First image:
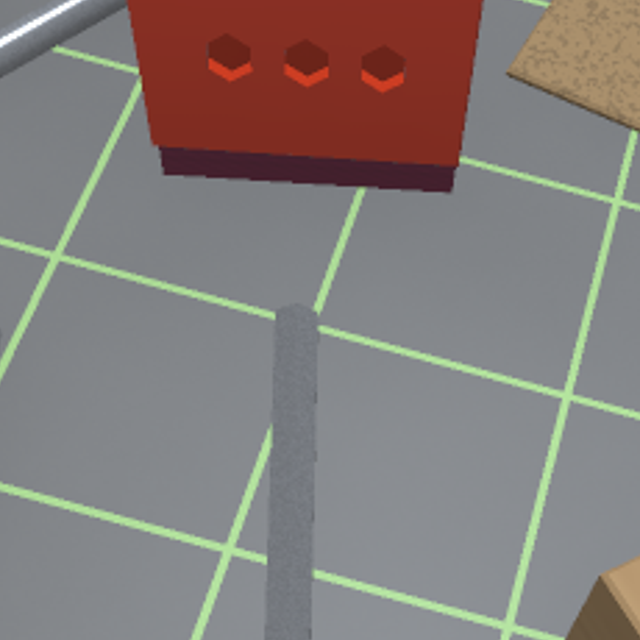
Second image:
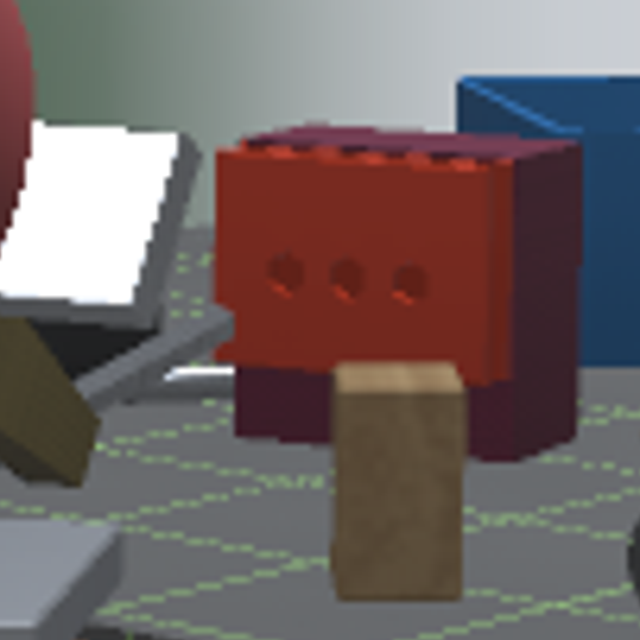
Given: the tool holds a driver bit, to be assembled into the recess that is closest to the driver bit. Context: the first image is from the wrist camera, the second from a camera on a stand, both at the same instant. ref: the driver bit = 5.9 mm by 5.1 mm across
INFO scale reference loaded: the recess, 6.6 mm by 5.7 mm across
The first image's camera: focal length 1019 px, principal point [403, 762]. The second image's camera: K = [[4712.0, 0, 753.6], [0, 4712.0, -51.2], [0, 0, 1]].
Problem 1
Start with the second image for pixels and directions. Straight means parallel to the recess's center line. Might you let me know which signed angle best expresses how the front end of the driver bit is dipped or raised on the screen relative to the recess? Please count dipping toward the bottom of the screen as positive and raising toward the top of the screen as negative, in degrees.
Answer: -7°

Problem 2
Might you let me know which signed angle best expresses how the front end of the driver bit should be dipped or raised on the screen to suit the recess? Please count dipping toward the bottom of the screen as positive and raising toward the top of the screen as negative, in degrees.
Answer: +7°

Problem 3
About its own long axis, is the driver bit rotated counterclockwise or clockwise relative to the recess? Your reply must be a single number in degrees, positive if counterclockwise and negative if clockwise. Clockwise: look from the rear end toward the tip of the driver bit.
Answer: 0

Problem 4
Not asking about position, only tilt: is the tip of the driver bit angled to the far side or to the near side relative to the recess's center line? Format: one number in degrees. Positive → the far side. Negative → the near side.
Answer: -2

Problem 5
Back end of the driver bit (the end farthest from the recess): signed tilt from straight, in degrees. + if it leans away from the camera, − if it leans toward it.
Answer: 2°

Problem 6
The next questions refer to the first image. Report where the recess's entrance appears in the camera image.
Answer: [306, 63]

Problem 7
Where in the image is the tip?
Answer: [297, 316]

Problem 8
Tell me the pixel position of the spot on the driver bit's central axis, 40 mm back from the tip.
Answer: [288, 631]

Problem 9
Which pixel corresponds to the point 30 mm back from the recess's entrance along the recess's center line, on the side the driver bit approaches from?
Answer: [300, 241]

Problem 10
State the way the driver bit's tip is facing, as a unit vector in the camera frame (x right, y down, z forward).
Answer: [0.01, -0.98, 0.19]

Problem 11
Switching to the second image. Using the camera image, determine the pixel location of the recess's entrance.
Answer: [348, 278]

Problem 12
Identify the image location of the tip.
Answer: [219, 323]

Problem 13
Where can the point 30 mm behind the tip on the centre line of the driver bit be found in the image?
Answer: [114, 382]

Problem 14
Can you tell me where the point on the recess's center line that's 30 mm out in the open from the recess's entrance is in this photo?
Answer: [253, 304]

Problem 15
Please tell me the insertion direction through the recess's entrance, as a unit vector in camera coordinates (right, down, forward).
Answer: [0.36, -0.06, 0.93]

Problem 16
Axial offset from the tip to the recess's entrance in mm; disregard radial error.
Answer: 40 mm

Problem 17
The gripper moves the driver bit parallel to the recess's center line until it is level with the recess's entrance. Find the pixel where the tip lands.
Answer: [347, 287]

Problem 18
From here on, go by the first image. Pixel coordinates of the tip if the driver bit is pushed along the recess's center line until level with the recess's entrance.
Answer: [305, 73]
